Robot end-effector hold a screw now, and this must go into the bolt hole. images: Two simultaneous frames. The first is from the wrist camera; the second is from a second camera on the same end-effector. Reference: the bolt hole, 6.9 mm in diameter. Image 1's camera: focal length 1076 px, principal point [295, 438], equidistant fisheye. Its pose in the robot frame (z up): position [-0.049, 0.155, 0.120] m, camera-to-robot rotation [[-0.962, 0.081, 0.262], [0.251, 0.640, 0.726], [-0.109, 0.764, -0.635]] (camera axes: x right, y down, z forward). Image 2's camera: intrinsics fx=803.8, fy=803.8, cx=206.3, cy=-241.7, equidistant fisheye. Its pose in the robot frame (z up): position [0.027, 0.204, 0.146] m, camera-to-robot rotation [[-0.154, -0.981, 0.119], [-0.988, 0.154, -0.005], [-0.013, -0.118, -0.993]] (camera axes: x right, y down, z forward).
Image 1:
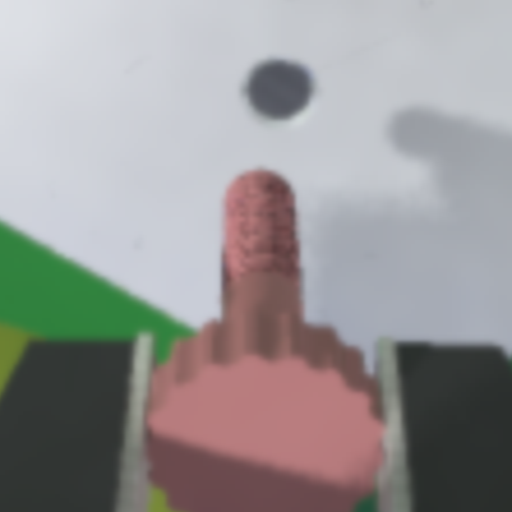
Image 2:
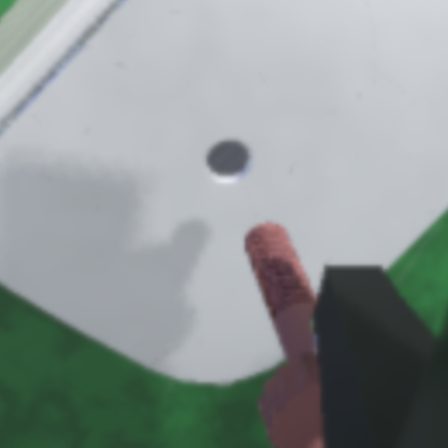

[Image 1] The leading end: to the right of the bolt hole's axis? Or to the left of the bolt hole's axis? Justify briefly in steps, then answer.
Leading end at [260, 199], bolt hole at [279, 93]
Gap along the axis ≈ 24.7 mm
Pushed straight in, it lands at [264, 89]
Its miss has a component of 15.8 px to the left
Scale that way ≈ 9.65 px/mm
Offset = 15.8 / 9.65 = 1.6 mm
=> left
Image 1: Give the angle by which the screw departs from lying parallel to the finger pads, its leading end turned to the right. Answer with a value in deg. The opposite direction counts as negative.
-1
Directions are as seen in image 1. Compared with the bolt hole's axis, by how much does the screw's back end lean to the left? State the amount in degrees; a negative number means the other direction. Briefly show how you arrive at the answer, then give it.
Leading end at [260, 199]
30 mm back along its center line: [264, 421]
If it were straight, that would be at [253, 430]
The difference has a component of 11.0 px to the right
At about 16.36 px/mm, that's 11.0 / 16.36 = 0.7 mm
Its back end leans asin(0.7 / 30) = 1° that way, so its leading end points to the left
=> -1
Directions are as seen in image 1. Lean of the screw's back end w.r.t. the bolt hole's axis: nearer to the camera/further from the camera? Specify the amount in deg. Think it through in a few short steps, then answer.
Leading end at [260, 199]
30 mm back along its center line: [264, 421]
If it were straight, that would be at [253, 430]
The difference has a component of 9.3 px nearer to the camera
At about 12.52 px/mm, that's 9.3 / 12.52 = 0.7 mm
Its back end leans asin(0.7 / 30) = 1° that way, so its leading end points further from the camera
=> 1 degree nearer
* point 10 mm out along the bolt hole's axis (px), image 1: [279, 132]
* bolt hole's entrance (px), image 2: [228, 161]
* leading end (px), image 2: [265, 239]
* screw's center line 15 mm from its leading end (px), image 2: [294, 310]
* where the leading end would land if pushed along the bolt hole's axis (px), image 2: [233, 152]
